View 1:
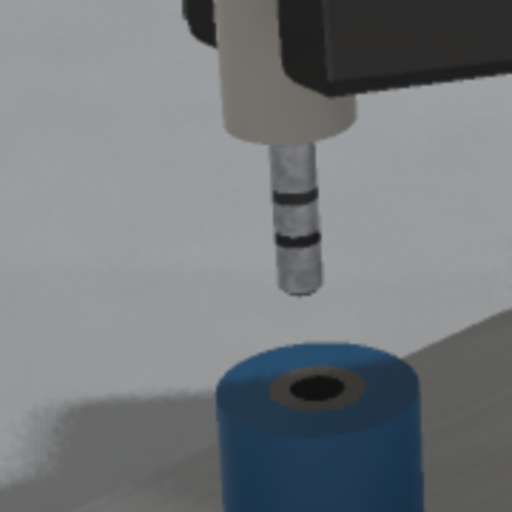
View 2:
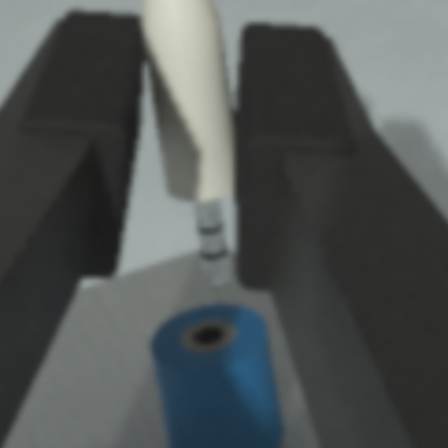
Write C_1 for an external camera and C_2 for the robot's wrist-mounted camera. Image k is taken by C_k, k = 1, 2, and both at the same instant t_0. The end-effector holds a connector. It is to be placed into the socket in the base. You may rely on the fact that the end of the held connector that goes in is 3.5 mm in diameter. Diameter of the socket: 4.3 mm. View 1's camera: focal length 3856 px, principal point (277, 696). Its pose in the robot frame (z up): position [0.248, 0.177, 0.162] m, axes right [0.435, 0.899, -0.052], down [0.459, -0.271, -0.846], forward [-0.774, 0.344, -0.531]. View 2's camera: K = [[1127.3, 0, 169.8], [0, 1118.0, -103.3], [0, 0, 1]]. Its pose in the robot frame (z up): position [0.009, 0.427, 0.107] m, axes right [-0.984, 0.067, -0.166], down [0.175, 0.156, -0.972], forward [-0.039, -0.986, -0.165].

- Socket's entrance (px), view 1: (317, 388)
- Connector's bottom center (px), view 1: (301, 289)
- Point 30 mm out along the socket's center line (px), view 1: (298, 23)
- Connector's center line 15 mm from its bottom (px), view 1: (289, 106)
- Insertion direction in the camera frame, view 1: [0.05, 0.85, 0.53]
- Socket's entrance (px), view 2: (208, 335)
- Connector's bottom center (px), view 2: (218, 282)
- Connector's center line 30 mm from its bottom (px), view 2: (187, 67)
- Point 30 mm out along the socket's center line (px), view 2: (171, 125)
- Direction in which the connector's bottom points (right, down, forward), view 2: [0.14, 0.98, 0.17]
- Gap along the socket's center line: 7 mm
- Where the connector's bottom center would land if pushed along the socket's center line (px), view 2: (227, 333)
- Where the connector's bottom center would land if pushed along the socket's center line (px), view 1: (305, 375)

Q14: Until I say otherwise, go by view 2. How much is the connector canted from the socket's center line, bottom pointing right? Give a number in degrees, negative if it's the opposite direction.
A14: -1

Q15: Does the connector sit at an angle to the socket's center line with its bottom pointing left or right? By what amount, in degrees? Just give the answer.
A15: Left, 1°

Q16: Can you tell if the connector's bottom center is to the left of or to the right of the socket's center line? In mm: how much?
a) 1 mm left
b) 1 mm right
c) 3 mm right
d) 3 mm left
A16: c

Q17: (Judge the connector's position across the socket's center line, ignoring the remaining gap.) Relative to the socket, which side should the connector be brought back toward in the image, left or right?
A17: Left

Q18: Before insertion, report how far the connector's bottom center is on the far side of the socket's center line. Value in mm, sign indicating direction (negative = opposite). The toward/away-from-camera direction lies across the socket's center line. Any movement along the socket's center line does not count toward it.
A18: 0

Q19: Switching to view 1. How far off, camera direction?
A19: 2 mm too far from the camera.

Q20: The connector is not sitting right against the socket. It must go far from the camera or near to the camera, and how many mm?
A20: Near to the camera, by 2 mm.
